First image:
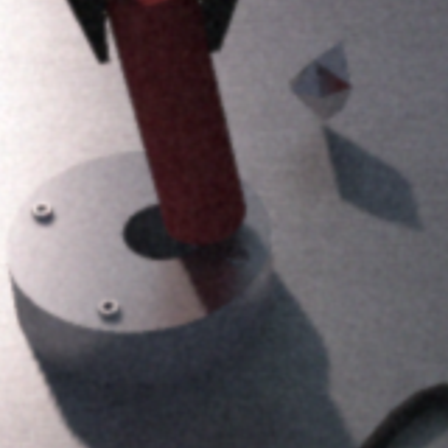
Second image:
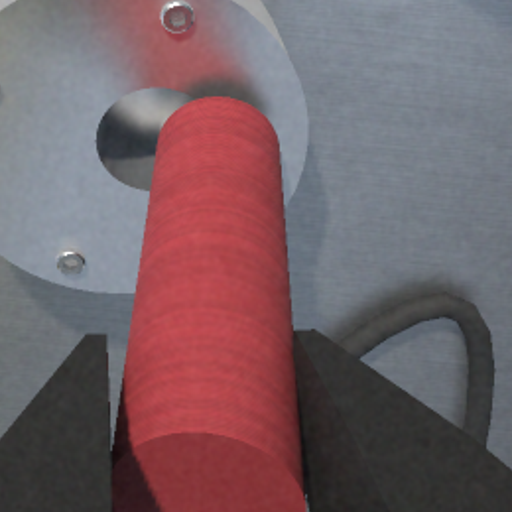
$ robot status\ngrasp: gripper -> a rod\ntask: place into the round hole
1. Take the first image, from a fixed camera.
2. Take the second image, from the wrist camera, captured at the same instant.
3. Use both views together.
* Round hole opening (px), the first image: [164, 231]
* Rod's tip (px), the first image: [205, 215]
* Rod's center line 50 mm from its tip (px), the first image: [173, 90]
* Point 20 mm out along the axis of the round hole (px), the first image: [160, 182]
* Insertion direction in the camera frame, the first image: [-0.05, 0.74, 0.67]
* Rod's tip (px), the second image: [217, 150]
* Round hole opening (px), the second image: [155, 140]
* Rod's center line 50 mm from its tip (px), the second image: [212, 304]
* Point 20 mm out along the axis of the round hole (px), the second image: [162, 191]
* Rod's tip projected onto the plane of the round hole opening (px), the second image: [215, 139]
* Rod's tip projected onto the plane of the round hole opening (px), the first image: [206, 226]
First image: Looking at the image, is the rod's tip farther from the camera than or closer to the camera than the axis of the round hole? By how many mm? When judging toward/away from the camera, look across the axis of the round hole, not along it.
Farther, 0.9 mm
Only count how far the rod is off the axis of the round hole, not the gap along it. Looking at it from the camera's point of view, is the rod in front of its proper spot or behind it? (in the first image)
behind
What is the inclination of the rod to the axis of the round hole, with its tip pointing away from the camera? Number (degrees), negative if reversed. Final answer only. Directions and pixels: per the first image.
+0.4
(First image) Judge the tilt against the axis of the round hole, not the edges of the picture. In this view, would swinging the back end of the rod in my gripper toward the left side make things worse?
Yes
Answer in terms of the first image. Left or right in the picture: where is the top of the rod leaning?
Left
